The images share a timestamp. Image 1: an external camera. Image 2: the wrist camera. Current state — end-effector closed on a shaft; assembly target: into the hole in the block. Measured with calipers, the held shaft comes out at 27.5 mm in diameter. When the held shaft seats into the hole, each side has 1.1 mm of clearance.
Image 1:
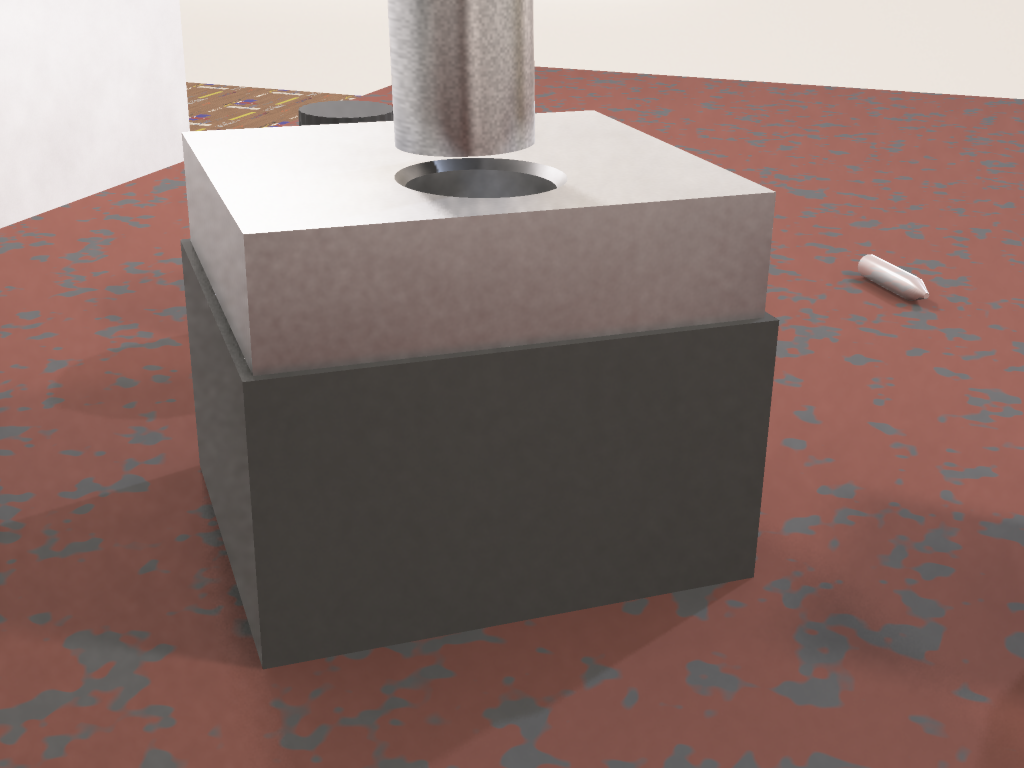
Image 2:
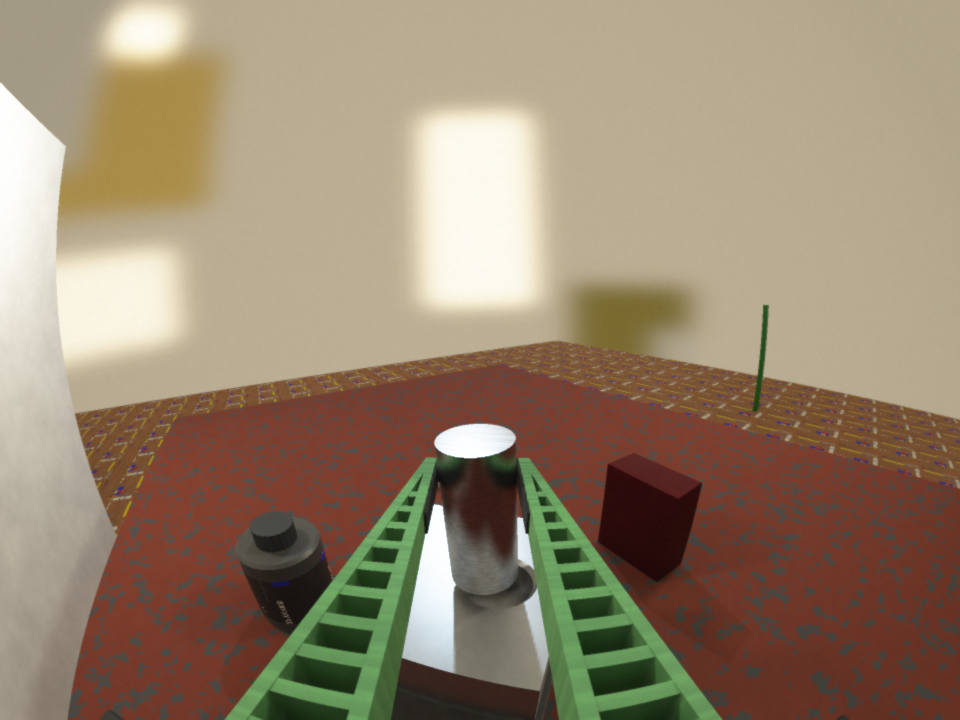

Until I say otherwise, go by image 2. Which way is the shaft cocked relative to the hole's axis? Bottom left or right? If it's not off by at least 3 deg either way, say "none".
none
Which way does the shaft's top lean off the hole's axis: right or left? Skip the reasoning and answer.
Left
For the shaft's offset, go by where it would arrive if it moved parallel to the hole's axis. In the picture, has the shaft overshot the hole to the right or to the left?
It has overshot to the left.
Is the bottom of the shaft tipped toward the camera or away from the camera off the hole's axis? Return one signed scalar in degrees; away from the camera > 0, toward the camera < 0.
1
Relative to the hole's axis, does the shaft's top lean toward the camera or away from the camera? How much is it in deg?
Toward, 1 deg
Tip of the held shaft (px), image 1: (465, 142)
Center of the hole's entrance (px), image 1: (481, 176)
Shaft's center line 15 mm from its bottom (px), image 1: (462, 64)
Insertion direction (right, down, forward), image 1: [-0.01, 0.92, 0.38]
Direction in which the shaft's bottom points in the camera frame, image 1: [0.02, 0.93, 0.37]
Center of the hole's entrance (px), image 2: (498, 580)
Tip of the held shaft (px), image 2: (484, 571)
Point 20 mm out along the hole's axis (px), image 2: (497, 545)
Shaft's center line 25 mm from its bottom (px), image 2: (481, 525)
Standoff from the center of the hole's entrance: 5.7 mm
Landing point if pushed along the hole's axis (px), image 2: (485, 580)
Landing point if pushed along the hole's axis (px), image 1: (465, 171)
